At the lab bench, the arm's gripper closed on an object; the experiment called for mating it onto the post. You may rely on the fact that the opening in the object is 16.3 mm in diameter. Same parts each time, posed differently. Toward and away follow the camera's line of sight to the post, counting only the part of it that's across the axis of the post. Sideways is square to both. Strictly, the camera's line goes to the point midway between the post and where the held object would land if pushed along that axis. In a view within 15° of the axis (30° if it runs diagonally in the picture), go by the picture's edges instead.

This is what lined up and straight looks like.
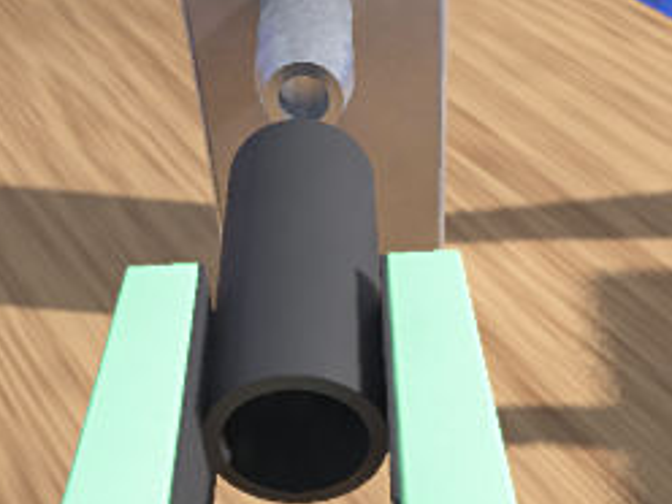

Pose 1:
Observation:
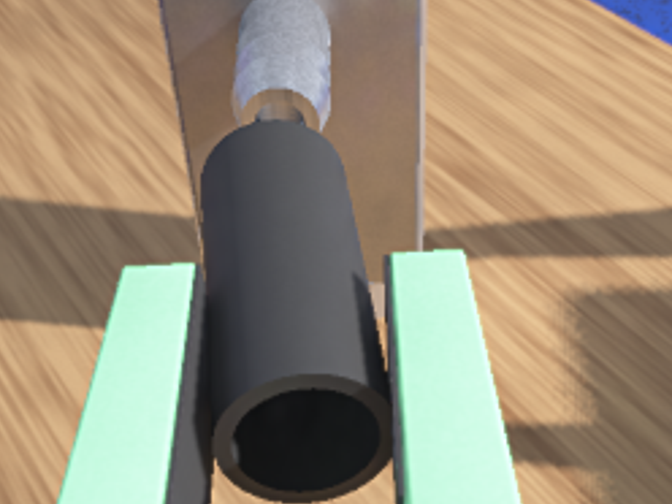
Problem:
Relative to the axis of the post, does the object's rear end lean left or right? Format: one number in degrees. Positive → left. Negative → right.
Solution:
-6

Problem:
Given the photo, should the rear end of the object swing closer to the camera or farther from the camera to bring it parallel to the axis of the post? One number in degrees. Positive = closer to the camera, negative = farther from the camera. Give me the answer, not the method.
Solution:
-1

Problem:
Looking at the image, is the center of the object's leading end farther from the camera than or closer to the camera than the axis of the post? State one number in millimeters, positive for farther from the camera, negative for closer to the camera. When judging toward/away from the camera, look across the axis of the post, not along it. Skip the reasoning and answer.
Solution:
-3.3

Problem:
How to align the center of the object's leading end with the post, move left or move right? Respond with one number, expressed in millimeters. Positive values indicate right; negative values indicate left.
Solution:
0.5
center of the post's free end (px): [280, 124]

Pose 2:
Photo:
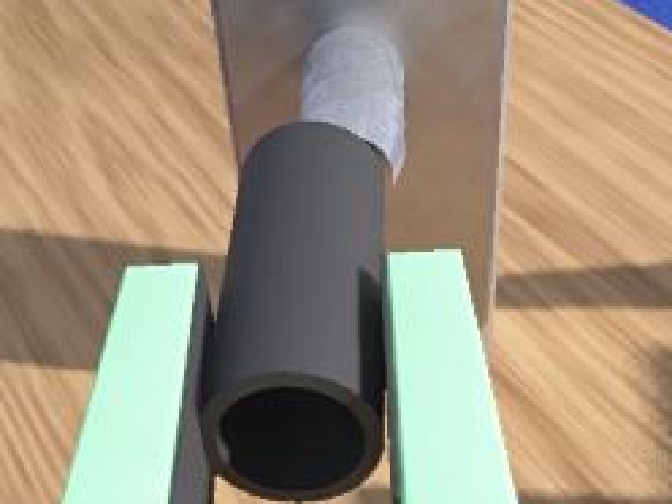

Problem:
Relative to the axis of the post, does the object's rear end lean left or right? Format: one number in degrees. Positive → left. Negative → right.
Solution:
0

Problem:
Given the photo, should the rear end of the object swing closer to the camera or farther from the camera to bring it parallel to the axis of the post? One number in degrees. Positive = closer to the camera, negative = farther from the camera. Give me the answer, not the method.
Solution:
0

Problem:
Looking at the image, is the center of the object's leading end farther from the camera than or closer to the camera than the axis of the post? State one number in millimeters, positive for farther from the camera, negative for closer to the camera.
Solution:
1.0

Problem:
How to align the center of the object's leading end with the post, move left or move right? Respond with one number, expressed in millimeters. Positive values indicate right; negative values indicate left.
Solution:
5.0
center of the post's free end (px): [349, 176]

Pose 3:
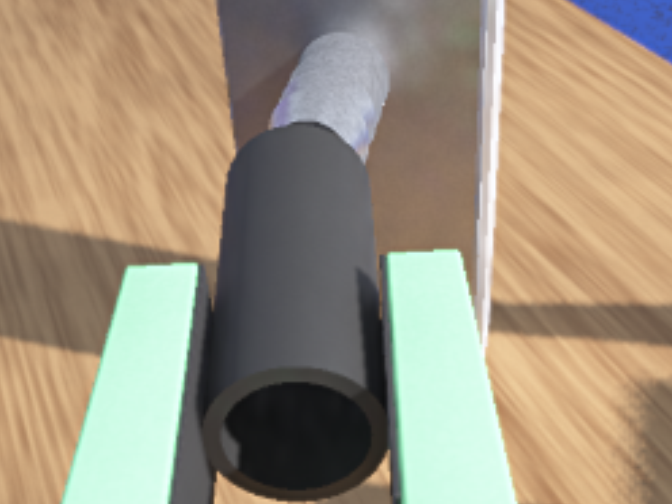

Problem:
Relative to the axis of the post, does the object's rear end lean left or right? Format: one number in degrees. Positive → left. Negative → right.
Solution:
-11

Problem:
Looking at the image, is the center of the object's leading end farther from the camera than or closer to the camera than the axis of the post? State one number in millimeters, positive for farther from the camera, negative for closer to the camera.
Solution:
-1.6

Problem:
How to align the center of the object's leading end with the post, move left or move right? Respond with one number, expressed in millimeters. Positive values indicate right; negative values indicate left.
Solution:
-0.1
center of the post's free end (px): [310, 159]

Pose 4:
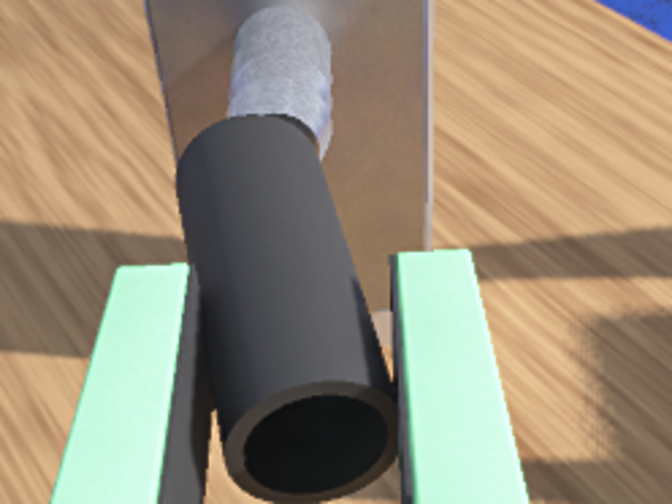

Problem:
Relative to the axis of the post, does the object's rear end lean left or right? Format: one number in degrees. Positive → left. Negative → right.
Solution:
-11

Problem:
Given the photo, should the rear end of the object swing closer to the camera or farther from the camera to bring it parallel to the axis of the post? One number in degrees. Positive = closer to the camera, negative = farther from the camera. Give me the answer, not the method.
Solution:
1

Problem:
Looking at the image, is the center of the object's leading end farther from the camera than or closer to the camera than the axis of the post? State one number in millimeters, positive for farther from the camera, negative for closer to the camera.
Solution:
-0.7

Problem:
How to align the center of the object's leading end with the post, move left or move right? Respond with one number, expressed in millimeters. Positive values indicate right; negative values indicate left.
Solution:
3.8
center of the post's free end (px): [277, 152]

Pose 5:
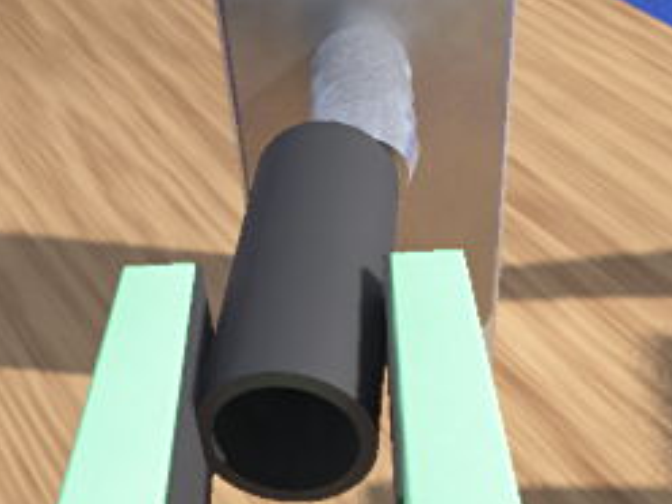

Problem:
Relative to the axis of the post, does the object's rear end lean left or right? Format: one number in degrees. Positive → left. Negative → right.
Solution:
5

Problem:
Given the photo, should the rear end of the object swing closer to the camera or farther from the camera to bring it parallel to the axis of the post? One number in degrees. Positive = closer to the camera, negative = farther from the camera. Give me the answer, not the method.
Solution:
-1

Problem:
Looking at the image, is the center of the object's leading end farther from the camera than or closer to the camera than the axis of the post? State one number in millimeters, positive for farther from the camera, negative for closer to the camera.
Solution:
0.4

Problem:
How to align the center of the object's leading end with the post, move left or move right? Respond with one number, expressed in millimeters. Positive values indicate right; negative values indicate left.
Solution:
5.3
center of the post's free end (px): [365, 178]

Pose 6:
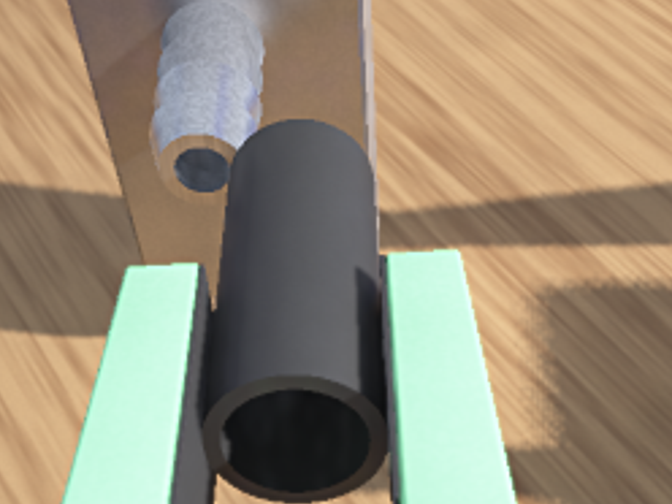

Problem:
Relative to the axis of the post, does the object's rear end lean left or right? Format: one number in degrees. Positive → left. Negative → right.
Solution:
1

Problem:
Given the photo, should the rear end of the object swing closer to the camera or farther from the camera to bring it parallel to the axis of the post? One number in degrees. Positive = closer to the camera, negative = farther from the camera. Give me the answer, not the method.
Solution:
-7

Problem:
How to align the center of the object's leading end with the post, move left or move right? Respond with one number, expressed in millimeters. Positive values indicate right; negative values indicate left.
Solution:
-13.9
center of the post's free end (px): [202, 170]

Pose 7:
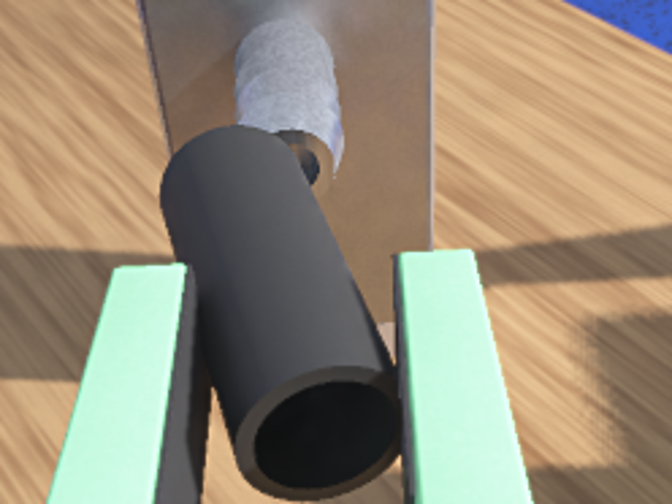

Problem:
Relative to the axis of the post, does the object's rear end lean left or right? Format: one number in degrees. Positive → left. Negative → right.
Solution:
-12

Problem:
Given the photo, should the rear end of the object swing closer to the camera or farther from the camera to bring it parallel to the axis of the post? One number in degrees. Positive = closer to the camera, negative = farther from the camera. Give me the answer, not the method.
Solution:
-1

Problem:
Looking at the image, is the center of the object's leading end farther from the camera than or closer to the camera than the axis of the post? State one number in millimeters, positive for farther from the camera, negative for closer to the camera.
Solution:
0.9

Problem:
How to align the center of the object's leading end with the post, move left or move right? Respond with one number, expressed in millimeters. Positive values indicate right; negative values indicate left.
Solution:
8.5
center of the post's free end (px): [291, 169]
